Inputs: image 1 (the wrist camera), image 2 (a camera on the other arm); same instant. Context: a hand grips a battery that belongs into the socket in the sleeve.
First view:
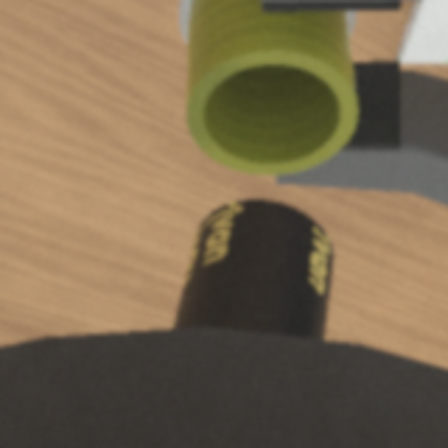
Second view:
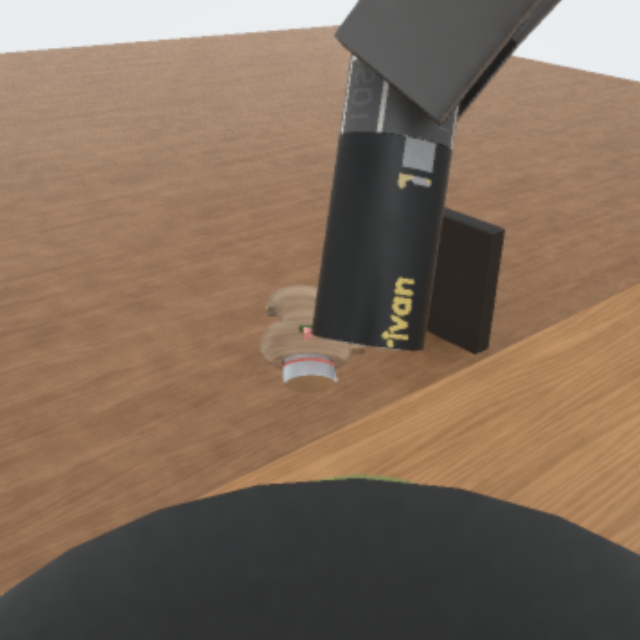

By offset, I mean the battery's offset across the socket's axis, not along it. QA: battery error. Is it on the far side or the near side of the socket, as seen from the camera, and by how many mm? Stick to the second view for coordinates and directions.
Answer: Far side, 2 mm
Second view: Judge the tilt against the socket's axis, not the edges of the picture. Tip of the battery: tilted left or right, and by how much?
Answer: Left by 7°
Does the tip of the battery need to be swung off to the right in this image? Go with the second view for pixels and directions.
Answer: Yes.
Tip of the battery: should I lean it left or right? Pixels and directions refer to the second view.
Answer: Right.
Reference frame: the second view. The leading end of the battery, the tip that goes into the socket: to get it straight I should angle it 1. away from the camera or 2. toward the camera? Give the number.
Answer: 1
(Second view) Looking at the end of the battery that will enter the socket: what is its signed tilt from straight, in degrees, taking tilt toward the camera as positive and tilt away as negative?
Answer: 8°
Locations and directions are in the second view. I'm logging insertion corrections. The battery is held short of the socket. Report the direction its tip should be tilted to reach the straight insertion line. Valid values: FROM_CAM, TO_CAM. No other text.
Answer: FROM_CAM
